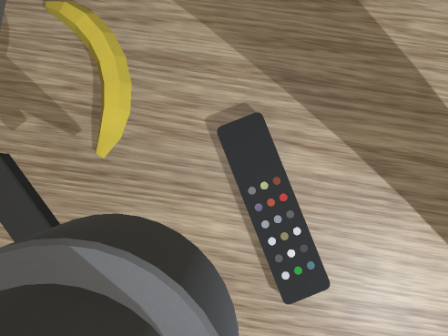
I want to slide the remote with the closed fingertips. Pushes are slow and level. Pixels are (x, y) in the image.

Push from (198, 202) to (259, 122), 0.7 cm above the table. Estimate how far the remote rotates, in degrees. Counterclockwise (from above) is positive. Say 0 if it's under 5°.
-24

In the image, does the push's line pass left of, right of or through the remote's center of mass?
Left of it

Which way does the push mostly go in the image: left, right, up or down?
up
